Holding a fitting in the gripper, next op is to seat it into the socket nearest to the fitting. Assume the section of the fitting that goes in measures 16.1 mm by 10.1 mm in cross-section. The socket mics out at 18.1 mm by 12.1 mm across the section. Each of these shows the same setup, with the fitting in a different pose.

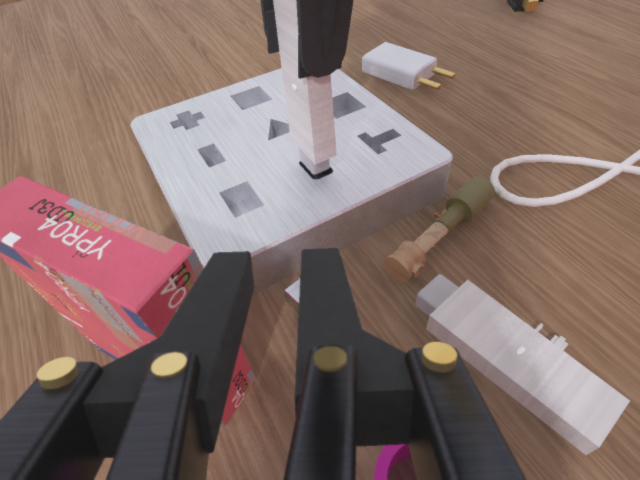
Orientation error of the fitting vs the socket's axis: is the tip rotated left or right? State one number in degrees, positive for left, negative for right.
0
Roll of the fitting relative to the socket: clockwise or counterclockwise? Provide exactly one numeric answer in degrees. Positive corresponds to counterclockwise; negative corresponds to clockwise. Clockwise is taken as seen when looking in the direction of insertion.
0
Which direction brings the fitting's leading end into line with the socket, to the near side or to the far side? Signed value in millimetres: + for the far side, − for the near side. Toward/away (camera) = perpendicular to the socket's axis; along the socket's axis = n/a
-1
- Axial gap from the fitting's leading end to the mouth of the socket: 1 mm

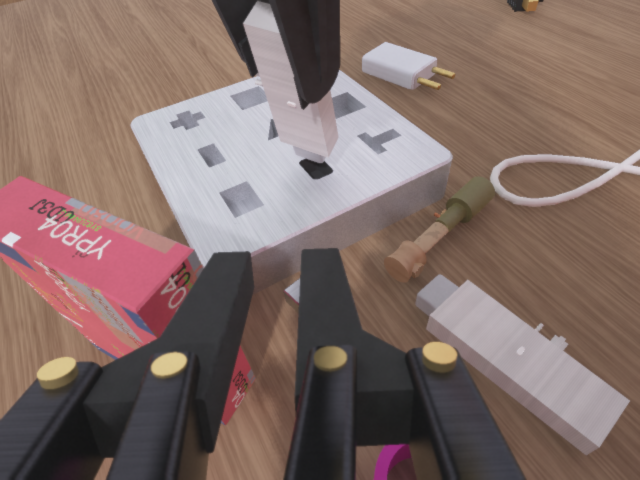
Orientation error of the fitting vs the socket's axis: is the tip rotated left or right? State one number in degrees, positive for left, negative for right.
-4
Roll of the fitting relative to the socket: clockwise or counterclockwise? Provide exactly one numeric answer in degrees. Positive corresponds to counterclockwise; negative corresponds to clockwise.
34
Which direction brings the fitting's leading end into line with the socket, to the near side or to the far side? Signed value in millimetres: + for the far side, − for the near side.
-2
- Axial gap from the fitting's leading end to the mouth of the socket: 8 mm

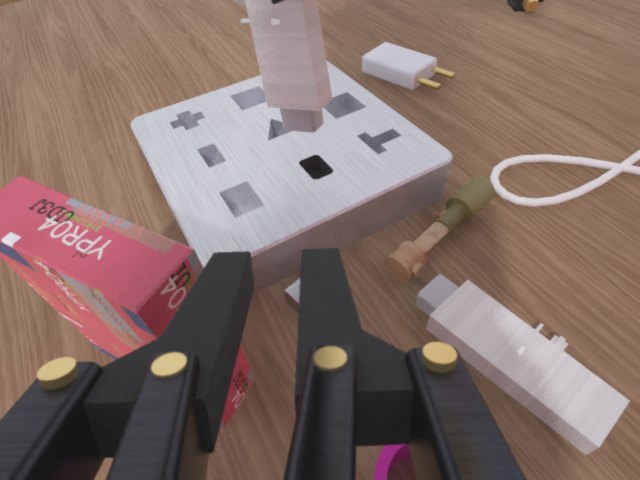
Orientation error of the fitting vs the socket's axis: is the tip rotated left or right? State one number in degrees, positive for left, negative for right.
-4
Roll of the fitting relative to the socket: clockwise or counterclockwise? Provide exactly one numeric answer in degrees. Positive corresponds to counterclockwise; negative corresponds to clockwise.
34
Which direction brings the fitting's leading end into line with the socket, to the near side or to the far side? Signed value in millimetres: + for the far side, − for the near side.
9
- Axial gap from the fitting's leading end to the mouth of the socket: 31 mm

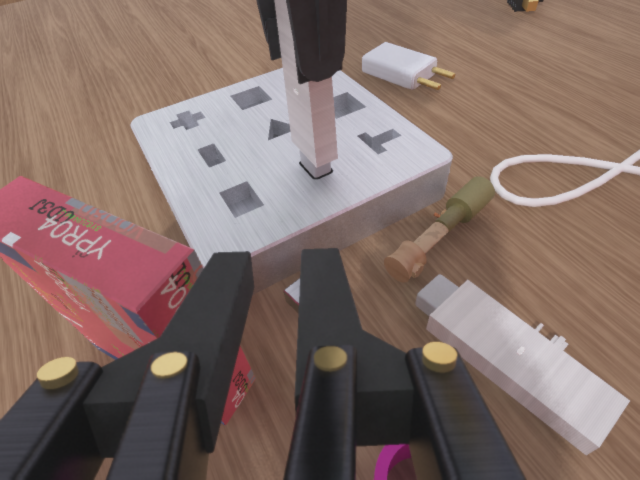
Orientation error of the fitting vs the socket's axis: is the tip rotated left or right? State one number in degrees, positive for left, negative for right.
0
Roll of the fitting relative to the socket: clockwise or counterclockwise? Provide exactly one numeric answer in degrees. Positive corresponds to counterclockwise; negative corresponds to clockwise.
0
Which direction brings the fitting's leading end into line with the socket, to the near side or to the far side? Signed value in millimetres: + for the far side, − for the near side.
0
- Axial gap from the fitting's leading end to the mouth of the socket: 0 mm

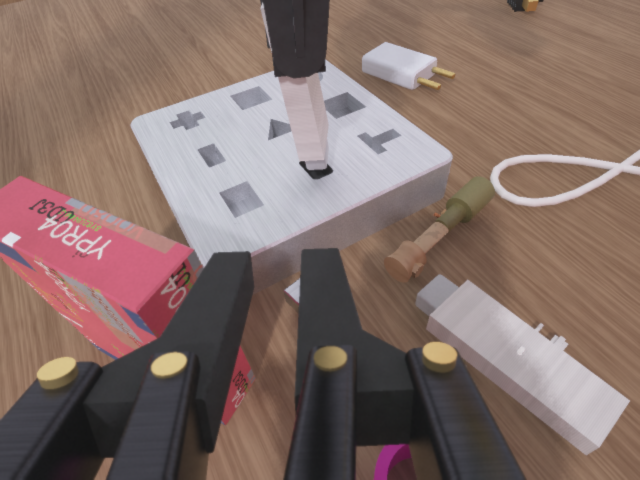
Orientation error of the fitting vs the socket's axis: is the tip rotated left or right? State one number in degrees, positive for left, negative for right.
-6
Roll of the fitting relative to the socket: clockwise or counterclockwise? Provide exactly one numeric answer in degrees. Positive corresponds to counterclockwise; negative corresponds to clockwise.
-36
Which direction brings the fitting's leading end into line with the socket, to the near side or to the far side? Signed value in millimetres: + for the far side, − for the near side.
-1
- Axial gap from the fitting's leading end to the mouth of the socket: 4 mm

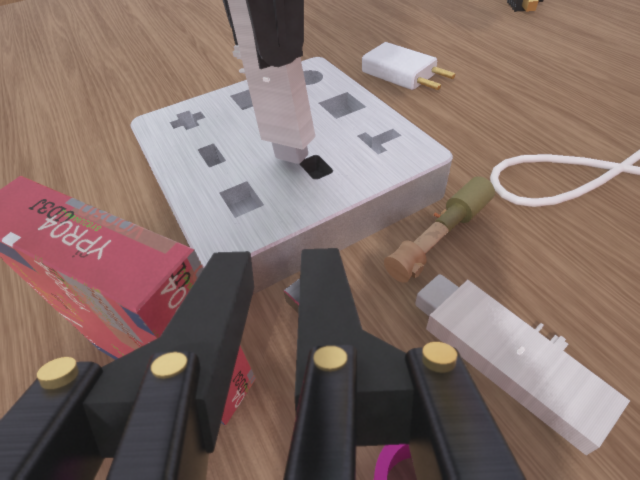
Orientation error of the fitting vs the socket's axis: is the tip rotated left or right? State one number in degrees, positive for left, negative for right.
-3
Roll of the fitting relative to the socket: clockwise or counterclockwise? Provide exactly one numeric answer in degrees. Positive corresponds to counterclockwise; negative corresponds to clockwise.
29
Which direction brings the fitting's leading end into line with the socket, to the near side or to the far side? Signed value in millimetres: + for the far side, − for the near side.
-8
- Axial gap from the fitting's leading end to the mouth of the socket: 2 mm
